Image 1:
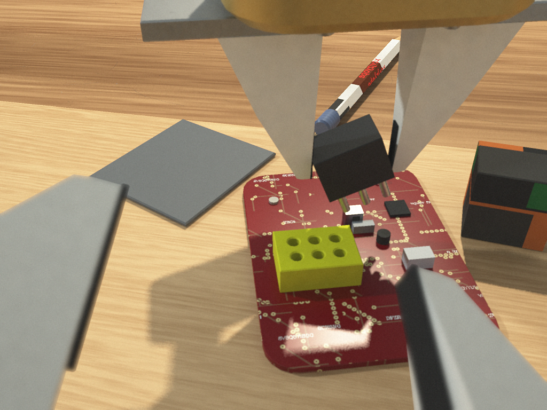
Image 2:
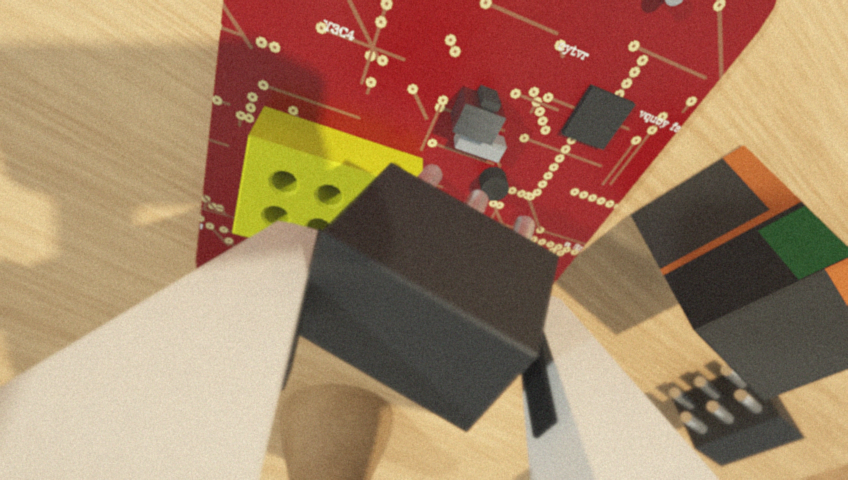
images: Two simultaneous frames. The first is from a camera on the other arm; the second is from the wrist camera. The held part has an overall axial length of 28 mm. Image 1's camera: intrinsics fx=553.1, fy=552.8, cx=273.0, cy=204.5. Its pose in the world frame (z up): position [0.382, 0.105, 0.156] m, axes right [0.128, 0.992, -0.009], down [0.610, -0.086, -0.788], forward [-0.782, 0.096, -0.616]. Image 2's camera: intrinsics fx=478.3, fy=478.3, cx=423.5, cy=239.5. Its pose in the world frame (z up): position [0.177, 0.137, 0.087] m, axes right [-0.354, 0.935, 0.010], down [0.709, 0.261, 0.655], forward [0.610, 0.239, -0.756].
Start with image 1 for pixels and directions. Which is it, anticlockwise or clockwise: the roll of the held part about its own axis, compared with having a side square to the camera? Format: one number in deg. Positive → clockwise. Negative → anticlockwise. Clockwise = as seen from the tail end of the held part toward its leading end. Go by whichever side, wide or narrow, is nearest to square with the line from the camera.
-1
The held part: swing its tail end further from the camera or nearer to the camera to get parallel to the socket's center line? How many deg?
6° further
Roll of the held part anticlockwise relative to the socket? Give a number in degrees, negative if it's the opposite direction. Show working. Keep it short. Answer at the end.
Across its leading end, its midline runs from (341, 204) to (386, 187)
Matched to the socket, that would run from (341, 204) to (386, 187)
So it's rolled about 0°
Final answer: 0
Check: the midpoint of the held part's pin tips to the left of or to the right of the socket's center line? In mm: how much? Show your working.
Leading end at (363, 195), socket at (316, 246)
Gap along the axis ≈ 10.2 mm
Pushed straight in, it lands at (361, 216)
Its miss has a component of 42.1 px to the right
Scale that way ≈ 2.63 px/mm
Offset = 42.1 / 2.63 = 16.0 mm
Final answer: 16.0 mm right
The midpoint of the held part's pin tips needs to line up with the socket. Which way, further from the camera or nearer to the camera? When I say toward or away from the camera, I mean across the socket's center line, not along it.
nearer
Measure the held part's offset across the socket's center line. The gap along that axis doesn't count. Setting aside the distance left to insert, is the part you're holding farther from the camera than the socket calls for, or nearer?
Farther
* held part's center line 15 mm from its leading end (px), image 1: (352, 166)
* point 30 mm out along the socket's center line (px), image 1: (320, 180)
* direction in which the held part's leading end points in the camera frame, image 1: [0.37, 0.70, 0.61]
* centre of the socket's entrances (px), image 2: (324, 213)
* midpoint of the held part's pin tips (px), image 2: (467, 218)
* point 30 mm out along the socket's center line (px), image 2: (291, 349)
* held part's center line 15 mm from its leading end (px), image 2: (437, 272)
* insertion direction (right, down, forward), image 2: [-0.01, -0.65, 0.76]
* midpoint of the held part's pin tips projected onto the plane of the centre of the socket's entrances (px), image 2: (462, 181)
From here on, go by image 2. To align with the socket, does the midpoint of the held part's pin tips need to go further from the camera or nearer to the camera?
further
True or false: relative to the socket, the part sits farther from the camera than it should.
False
